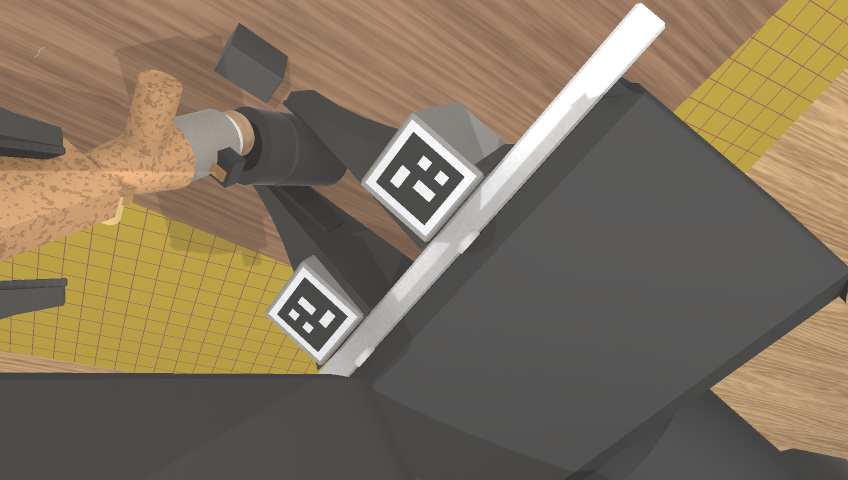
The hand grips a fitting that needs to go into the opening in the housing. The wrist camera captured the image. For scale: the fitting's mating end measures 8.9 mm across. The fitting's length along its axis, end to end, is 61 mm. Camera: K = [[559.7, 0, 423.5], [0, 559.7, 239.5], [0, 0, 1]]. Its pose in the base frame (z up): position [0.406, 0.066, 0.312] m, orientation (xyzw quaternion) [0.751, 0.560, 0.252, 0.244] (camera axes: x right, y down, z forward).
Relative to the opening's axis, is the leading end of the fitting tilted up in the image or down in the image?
up

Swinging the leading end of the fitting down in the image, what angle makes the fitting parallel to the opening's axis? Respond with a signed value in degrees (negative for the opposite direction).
17

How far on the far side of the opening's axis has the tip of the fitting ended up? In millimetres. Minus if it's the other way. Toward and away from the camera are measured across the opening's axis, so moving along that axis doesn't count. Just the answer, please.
1

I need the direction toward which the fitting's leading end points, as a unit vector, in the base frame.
[0.38, 0.42, -0.82]

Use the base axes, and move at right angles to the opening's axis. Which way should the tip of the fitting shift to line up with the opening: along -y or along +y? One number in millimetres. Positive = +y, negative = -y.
0

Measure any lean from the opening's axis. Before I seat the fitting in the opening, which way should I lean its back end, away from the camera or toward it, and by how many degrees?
Away from the camera, by 9 degrees.

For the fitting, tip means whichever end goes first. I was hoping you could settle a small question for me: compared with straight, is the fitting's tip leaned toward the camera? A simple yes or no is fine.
No

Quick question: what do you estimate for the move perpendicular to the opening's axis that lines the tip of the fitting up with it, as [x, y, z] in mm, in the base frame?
[1.8, -0.4, 1.5]

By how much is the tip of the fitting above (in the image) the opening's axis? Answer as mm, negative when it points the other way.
2

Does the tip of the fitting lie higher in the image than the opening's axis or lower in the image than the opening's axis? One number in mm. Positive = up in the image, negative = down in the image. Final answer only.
2

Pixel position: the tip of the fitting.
[236, 132]

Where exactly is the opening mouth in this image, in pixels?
[244, 145]

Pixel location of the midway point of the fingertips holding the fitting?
[52, 218]

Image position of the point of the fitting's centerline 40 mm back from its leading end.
[32, 196]

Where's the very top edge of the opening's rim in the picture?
[245, 122]

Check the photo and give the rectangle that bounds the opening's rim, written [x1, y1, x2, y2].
[229, 122, 260, 169]

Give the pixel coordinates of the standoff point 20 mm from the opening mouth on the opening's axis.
[147, 137]

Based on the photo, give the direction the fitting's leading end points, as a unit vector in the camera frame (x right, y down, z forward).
[0.41, -0.37, 0.83]

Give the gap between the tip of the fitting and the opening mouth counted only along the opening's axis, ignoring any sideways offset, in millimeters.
2 mm

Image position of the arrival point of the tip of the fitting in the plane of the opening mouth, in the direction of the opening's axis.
[243, 133]

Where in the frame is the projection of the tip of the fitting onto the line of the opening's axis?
[238, 145]
